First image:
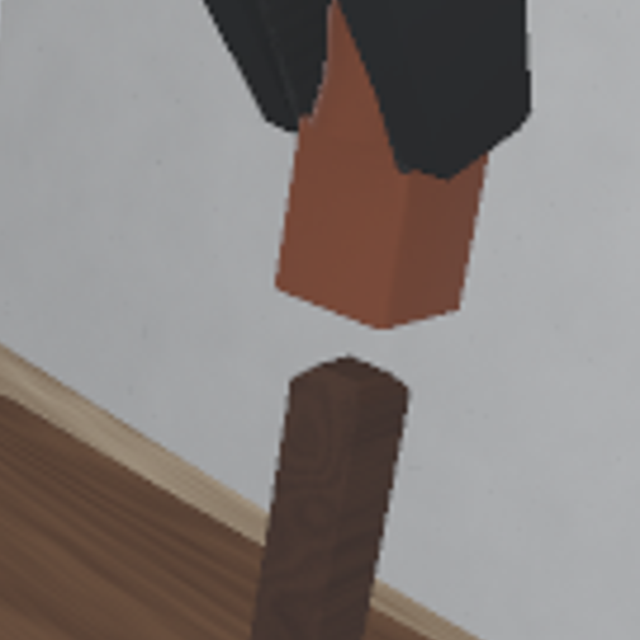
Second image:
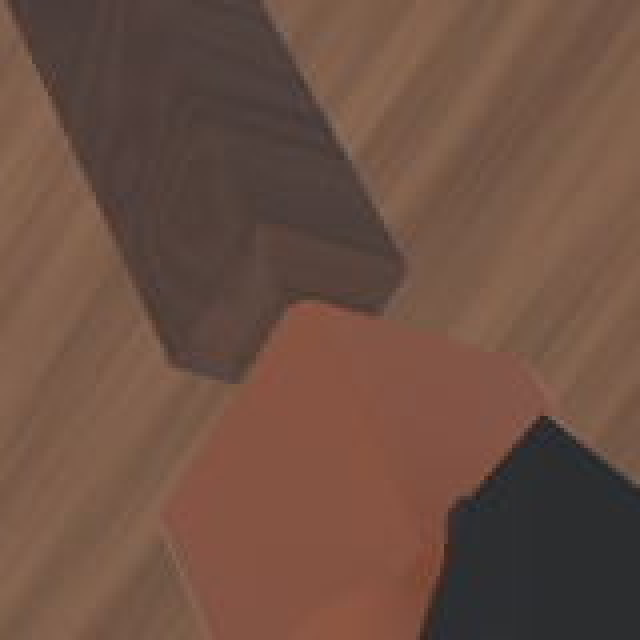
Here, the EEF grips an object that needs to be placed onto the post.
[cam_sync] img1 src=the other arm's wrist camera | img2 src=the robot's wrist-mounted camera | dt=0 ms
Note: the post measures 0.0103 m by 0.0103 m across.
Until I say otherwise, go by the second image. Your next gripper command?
It's lined up and straight, so guide it straight on.
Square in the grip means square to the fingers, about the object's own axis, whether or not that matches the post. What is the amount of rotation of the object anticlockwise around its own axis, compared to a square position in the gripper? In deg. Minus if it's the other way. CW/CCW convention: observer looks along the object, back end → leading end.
11
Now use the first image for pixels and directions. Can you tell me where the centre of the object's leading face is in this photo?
(367, 299)
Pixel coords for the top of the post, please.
(354, 368)
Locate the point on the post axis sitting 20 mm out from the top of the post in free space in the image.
(382, 206)
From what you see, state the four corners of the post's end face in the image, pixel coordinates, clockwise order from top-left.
(316, 364), (349, 355), (391, 372), (358, 382)
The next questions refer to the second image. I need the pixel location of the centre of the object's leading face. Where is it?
(345, 441)
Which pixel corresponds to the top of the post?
(301, 339)
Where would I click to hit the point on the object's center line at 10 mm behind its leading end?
(405, 561)
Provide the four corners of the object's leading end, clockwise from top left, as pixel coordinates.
(294, 291), (539, 361), (392, 579), (148, 523)
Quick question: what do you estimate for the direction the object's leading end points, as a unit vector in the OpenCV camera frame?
[-0.37, -0.61, 0.71]
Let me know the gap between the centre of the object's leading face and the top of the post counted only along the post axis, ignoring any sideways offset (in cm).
0.9 cm
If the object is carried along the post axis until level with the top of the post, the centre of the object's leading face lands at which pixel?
(296, 343)
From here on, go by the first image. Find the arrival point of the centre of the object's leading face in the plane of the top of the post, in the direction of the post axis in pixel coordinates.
(355, 369)
